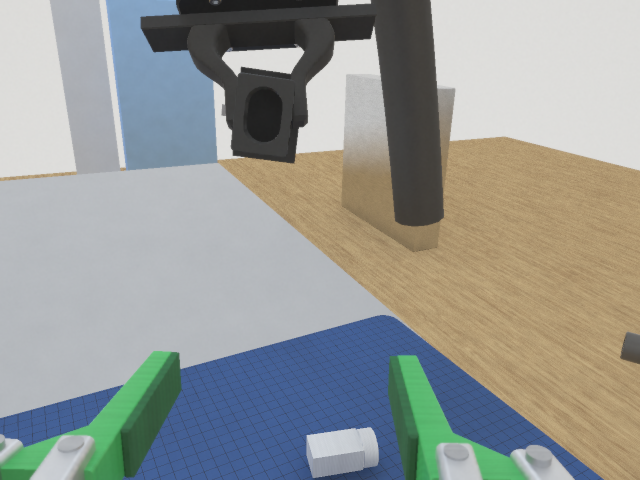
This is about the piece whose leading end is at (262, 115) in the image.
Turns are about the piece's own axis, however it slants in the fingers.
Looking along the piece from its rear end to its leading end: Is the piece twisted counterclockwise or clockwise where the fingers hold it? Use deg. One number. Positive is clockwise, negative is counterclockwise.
-11
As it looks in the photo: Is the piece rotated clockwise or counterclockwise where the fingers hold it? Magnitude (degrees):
clockwise, 11°
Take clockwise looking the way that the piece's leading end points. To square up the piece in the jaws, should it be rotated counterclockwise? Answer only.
no
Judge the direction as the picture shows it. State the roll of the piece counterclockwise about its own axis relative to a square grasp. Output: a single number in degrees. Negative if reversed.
-11
